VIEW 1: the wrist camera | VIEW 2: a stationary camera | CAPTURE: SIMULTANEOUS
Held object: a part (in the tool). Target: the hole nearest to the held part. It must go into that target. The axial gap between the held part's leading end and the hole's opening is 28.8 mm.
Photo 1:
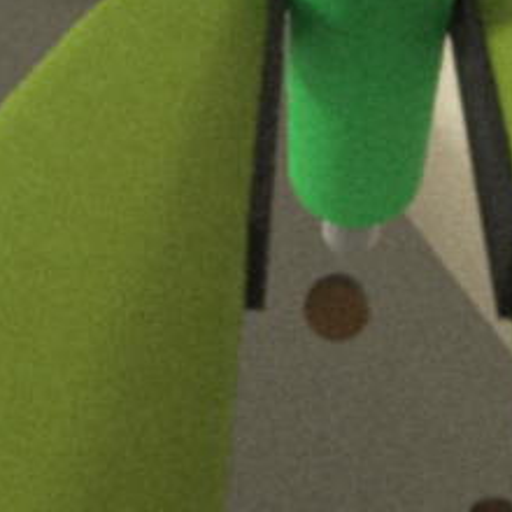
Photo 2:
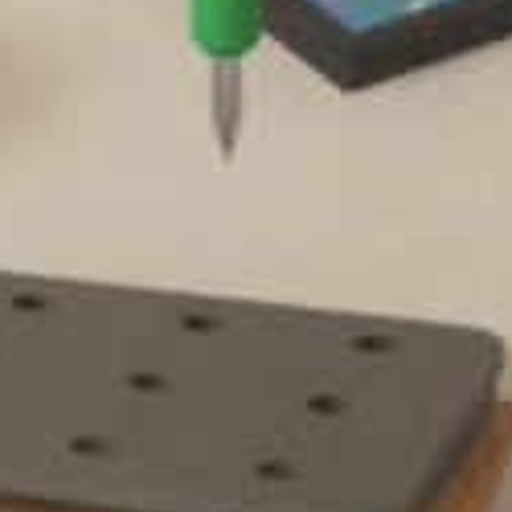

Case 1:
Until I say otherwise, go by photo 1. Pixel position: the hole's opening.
[337, 307]
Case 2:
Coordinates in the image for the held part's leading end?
[348, 263]
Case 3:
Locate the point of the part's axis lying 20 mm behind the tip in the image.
[356, 163]
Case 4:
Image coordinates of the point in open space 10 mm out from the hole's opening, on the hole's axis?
[341, 274]
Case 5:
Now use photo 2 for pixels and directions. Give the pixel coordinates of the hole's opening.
[202, 323]
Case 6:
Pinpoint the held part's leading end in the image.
[227, 162]
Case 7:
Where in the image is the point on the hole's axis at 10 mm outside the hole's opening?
[203, 264]
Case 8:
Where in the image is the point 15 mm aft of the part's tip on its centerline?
[226, 70]
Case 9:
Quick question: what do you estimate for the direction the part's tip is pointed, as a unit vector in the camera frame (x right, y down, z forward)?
[0.04, 0.97, 0.25]
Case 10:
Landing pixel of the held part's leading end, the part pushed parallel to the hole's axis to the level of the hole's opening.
[224, 333]
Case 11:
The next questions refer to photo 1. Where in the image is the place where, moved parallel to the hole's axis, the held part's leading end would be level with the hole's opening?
[335, 361]
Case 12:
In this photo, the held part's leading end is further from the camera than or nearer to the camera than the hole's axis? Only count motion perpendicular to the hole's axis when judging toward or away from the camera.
Nearer
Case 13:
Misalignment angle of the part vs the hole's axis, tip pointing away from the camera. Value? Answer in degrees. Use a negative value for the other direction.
-1.2
